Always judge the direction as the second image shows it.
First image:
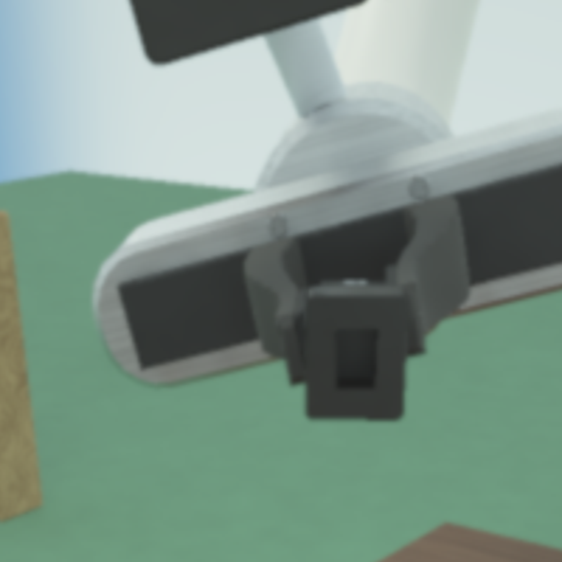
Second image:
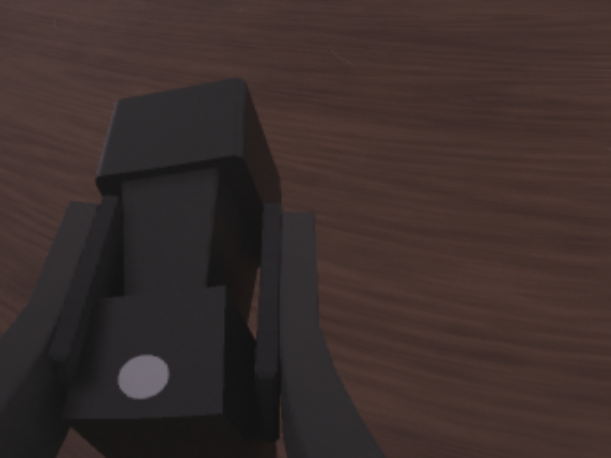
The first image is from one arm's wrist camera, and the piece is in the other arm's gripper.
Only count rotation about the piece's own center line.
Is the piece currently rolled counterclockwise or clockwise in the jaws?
Counterclockwise
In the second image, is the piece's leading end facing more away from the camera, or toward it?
Away
